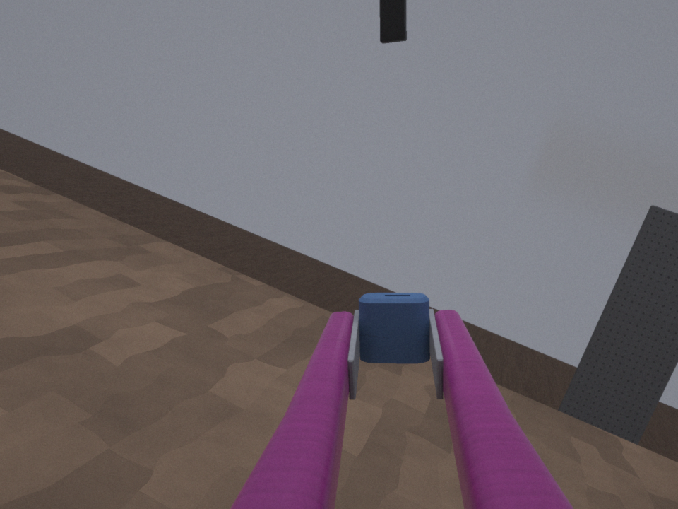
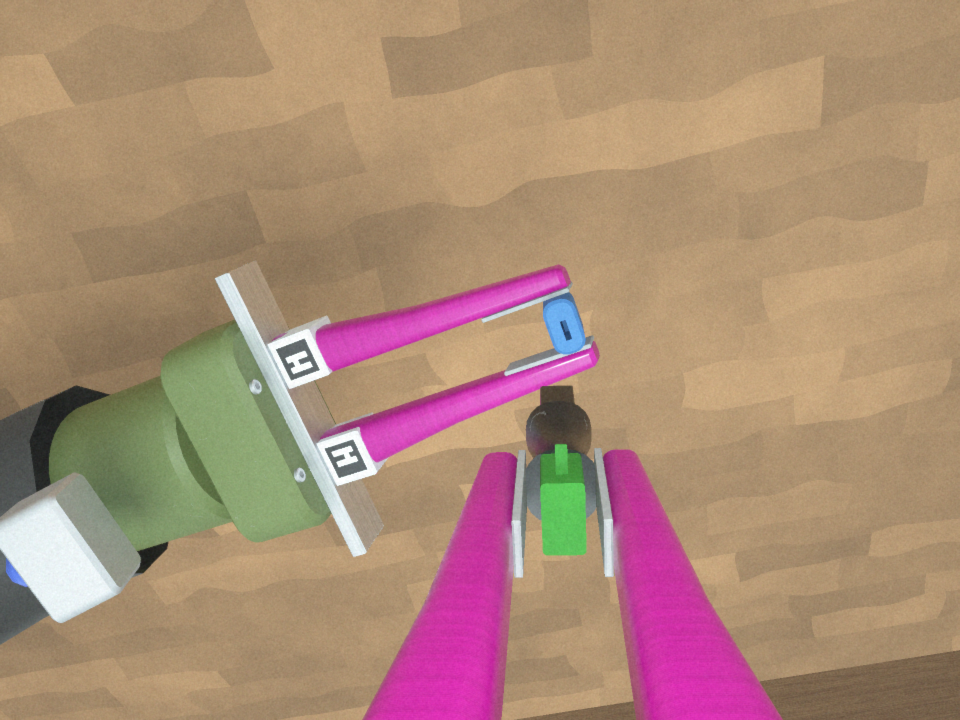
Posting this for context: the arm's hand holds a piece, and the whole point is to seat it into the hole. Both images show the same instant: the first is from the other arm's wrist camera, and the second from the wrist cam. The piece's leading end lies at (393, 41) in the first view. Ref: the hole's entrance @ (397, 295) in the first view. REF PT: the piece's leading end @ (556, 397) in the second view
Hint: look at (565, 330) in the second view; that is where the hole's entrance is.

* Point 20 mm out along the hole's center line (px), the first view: (396, 215)
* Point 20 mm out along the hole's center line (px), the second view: (567, 347)
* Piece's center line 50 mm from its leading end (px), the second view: (561, 486)
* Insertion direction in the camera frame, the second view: [0.07, -0.27, 0.96]
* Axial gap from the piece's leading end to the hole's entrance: 60.9 mm
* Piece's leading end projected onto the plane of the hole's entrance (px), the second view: (553, 334)
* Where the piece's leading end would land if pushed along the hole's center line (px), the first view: (397, 298)

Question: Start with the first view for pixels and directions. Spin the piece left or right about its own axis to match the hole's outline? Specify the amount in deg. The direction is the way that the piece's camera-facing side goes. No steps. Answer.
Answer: Right, 17°

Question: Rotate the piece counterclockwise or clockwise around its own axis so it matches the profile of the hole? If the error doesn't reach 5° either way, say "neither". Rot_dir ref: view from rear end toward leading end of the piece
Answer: Counterclockwise

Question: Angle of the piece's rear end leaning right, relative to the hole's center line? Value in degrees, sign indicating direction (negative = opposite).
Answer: 1

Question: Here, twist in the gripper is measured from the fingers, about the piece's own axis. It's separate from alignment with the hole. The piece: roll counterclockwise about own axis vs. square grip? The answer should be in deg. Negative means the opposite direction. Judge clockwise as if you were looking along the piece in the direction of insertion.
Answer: 0

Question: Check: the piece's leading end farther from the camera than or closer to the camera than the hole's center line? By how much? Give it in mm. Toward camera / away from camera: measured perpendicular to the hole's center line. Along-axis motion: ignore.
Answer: Closer, 4.0 mm

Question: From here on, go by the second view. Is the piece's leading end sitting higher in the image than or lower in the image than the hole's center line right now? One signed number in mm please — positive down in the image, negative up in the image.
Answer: 1.5

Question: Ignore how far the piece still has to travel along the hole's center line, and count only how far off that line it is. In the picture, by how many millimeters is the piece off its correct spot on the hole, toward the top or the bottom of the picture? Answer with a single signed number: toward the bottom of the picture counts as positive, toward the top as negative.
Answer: +1.5 mm
